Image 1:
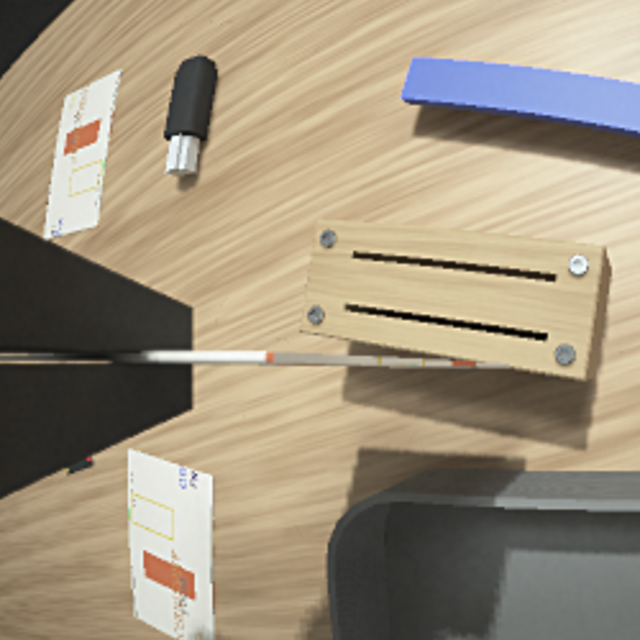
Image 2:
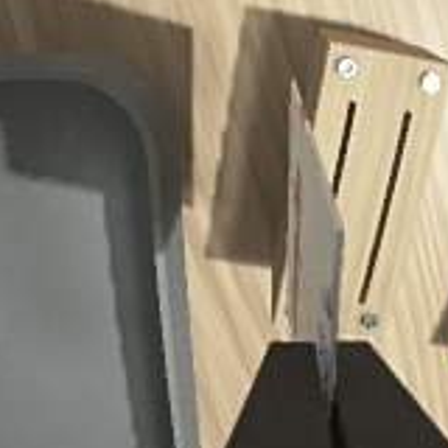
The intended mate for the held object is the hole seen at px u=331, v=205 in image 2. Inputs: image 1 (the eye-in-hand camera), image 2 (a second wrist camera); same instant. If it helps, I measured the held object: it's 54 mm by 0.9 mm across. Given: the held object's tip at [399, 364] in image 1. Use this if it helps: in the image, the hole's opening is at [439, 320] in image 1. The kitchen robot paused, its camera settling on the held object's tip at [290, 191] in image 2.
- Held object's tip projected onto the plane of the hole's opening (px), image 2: [289, 179]

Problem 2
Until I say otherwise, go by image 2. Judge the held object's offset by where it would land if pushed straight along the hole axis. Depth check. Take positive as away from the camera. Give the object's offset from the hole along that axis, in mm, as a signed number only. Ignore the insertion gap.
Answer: -9
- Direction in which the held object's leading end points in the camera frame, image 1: [0.31, 0.02, 0.95]

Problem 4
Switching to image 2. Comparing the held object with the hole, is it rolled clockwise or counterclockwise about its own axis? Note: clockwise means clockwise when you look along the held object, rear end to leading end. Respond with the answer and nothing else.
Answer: Counterclockwise

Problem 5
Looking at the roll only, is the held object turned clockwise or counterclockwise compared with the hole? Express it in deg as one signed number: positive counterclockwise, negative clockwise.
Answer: +9
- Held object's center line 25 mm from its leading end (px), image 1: [347, 363]

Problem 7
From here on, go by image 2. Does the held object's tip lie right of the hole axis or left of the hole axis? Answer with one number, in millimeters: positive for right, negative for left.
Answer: -9
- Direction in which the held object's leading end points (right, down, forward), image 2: [0.00, -0.21, 0.98]
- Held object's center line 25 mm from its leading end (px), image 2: [296, 233]
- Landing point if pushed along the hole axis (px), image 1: [413, 364]
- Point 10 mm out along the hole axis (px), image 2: [335, 220]
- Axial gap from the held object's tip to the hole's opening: 9 mm
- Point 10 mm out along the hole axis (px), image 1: [424, 318]
